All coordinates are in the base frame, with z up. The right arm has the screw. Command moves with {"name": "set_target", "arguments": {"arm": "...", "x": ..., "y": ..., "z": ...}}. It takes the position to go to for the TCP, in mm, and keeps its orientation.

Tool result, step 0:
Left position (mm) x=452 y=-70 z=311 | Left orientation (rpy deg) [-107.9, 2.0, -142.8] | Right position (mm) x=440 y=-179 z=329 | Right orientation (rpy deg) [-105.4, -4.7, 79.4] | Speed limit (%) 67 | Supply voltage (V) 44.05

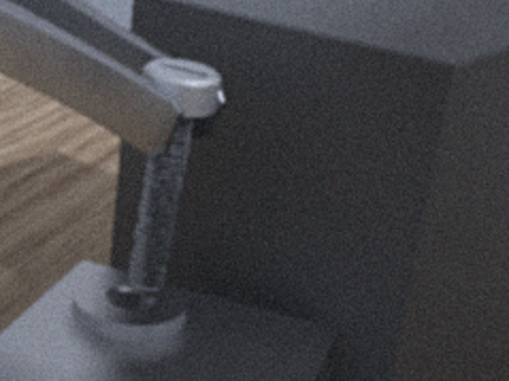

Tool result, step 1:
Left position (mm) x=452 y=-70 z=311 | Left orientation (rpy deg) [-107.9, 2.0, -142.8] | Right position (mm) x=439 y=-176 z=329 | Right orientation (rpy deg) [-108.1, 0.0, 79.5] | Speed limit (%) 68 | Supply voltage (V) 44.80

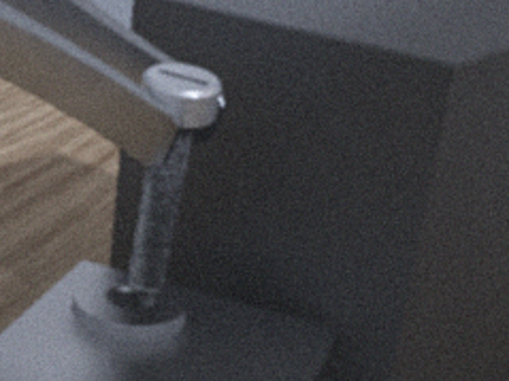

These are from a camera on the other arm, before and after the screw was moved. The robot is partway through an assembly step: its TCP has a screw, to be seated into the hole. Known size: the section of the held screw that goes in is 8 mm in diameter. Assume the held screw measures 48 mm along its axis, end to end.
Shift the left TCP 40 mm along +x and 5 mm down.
{"name": "set_target", "arguments": {"arm": "left", "x": 492, "y": -70, "z": 306}}

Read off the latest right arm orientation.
[-108.1, 0.0, 79.5]

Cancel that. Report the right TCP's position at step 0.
x=440 y=-179 z=329
